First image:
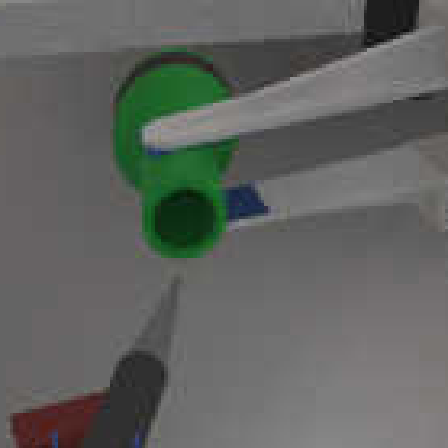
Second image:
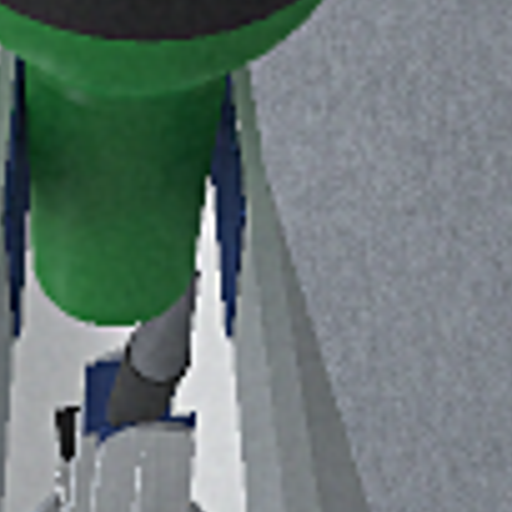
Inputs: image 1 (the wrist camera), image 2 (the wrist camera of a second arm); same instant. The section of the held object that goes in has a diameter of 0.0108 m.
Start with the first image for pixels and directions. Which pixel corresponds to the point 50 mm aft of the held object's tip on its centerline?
(138, 382)

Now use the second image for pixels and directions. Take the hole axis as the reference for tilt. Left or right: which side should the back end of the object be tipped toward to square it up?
Right

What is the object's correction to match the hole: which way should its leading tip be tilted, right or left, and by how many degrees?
Left, 4 degrees

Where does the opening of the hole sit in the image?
(113, 255)

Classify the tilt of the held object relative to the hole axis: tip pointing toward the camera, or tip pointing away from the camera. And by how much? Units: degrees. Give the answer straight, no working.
Toward, 12 degrees

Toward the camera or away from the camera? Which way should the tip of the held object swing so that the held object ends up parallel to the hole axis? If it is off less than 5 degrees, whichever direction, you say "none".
Away

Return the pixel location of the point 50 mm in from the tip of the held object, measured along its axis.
(156, 357)

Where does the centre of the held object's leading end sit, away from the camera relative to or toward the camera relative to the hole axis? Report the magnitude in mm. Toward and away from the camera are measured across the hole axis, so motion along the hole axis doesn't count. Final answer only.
Away, 4.9 mm

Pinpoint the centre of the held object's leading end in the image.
(193, 272)

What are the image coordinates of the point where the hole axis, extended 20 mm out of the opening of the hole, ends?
(108, 324)

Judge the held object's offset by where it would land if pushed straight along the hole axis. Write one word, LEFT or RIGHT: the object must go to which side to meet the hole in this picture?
LEFT

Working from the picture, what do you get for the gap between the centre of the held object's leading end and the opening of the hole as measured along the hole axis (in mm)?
9.9 mm

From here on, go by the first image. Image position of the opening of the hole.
(184, 220)

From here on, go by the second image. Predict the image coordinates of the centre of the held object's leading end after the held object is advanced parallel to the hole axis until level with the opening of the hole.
(199, 236)

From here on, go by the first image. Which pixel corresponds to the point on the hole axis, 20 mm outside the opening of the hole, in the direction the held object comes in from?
(187, 253)

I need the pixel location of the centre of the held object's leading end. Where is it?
(178, 281)

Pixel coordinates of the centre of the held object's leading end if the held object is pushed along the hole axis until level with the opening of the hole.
(176, 264)

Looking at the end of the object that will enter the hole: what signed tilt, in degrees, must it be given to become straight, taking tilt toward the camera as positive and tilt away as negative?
2°

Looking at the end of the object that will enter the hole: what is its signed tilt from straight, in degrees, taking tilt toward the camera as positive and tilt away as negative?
-2°
